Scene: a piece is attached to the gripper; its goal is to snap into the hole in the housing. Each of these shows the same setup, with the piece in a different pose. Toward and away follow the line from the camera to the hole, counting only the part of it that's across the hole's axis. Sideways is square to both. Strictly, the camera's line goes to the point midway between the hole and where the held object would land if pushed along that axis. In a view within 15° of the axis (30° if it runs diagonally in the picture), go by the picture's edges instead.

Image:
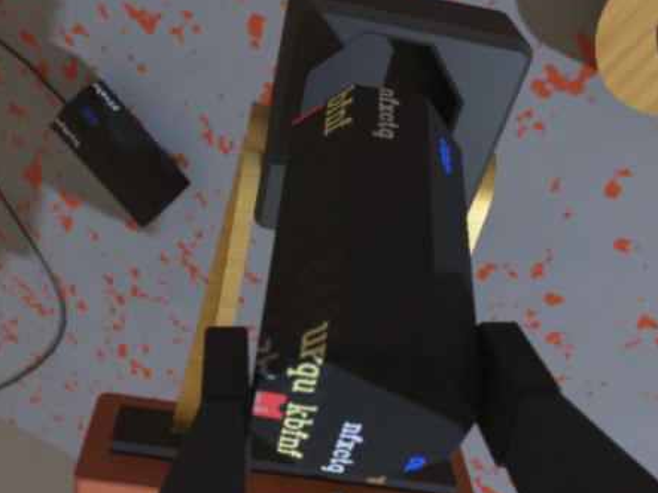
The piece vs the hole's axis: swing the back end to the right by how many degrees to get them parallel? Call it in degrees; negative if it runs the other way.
+8
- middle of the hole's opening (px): [375, 120]
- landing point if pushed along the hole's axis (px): [362, 123]

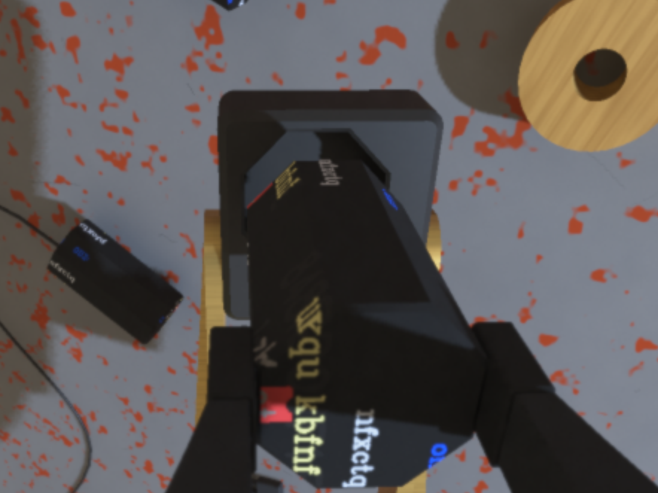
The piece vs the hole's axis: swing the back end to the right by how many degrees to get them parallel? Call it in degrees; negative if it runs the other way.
0
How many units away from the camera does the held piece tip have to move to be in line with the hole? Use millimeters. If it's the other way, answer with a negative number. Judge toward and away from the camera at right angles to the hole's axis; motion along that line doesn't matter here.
0.0
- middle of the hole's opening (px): [314, 204]
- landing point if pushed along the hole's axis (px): [314, 204]

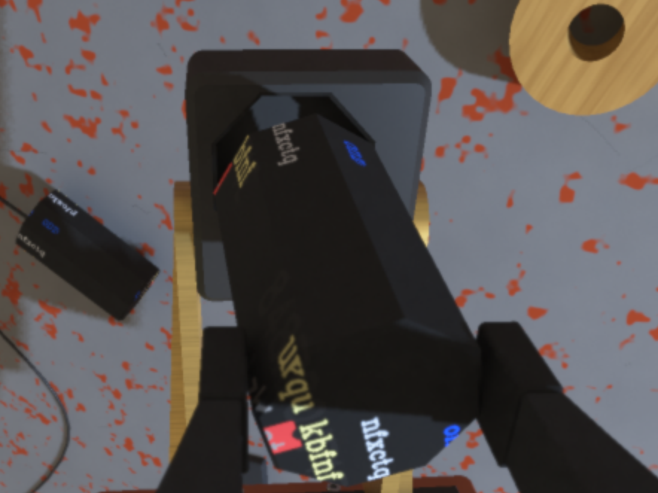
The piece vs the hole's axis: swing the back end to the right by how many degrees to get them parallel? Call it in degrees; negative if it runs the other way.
-2
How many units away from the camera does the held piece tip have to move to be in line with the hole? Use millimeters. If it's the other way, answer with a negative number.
0.0
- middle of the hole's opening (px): [293, 176]
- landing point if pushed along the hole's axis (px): [293, 175]

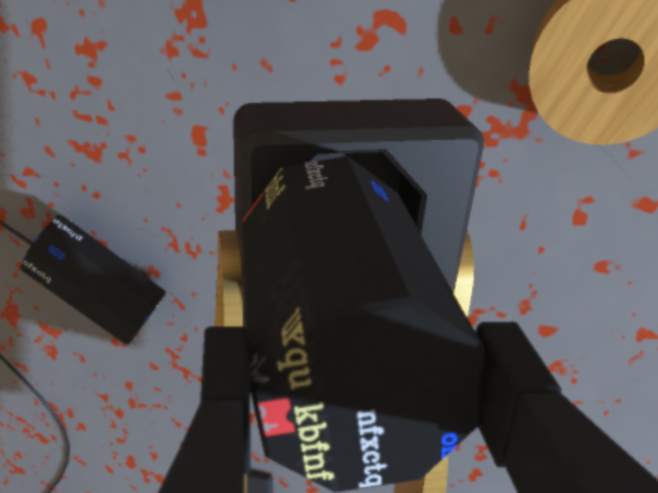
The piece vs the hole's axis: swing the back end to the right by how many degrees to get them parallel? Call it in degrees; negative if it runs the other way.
+2
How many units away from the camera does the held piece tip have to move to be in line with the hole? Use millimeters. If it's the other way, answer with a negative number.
+2.2
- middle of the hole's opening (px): [345, 229]
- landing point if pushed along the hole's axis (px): [321, 230]
